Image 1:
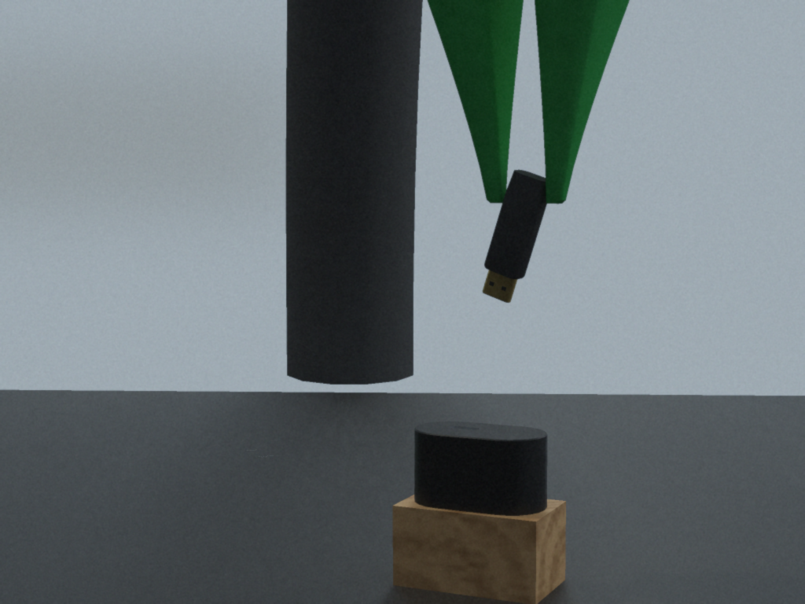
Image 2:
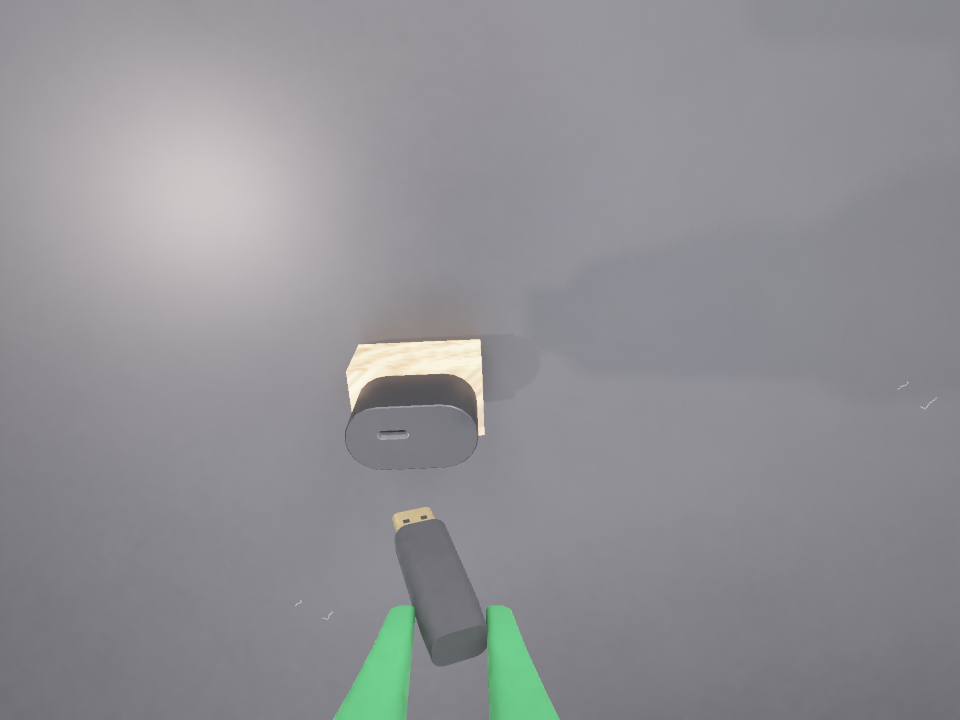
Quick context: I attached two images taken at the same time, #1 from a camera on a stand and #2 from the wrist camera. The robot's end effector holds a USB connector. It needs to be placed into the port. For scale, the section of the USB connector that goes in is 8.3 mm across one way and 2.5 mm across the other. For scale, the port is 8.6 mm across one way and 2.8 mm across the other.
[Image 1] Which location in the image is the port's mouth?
(464, 427)
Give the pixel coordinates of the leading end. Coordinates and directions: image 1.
(496, 297)
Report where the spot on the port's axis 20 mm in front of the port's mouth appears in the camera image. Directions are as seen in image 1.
(464, 352)
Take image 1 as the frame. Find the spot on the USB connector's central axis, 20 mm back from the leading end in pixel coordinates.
(518, 225)
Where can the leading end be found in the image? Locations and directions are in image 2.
(411, 513)
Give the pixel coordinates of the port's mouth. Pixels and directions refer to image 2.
(392, 434)
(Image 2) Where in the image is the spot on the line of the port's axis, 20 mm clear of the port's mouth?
(382, 479)
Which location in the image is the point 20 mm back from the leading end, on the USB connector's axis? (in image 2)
(437, 584)
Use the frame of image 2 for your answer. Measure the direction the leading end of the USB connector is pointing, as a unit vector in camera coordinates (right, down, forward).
[-0.34, -0.40, 0.85]
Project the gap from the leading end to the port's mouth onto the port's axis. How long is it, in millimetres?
34.7 mm
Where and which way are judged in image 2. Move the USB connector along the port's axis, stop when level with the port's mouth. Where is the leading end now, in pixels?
(422, 429)
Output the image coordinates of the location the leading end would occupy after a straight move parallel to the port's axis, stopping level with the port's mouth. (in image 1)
(495, 429)
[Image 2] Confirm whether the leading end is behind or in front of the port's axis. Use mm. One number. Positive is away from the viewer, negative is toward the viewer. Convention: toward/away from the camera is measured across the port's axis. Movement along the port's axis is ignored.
-3.3
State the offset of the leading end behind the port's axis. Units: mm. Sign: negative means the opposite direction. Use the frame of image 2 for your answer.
-3.3
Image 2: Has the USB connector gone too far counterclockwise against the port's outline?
No
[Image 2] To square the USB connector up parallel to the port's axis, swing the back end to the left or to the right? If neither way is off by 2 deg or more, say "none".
Left
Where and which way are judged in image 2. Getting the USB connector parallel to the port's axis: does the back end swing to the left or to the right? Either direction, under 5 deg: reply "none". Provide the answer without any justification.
Left
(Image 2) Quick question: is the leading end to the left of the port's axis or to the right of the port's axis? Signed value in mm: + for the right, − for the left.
7.6
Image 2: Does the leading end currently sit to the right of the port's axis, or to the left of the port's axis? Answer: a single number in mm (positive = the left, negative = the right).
-7.6
